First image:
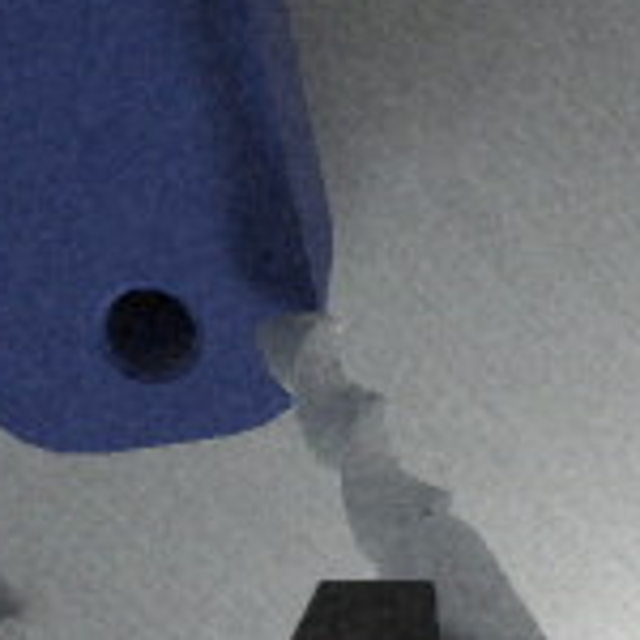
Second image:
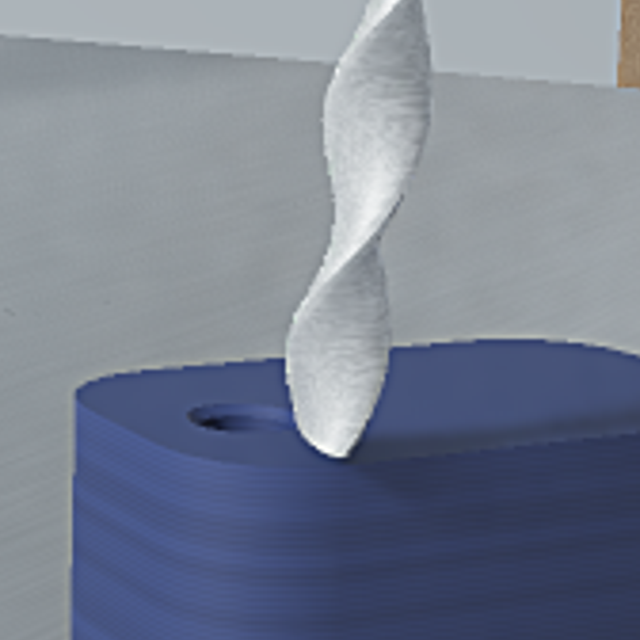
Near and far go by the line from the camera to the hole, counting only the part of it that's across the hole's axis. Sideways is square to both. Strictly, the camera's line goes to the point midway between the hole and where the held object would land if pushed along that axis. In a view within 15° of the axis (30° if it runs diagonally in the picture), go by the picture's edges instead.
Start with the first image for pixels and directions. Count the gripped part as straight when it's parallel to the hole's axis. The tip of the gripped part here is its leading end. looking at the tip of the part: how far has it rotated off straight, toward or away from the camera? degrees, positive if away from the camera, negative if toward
+5°

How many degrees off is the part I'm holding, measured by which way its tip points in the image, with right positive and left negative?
-13°

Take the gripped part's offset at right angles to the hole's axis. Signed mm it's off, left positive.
-13 mm

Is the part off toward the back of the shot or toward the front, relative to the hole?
Toward the front

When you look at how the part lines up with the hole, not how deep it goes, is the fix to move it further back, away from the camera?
Yes

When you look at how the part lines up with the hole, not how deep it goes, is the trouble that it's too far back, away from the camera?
No
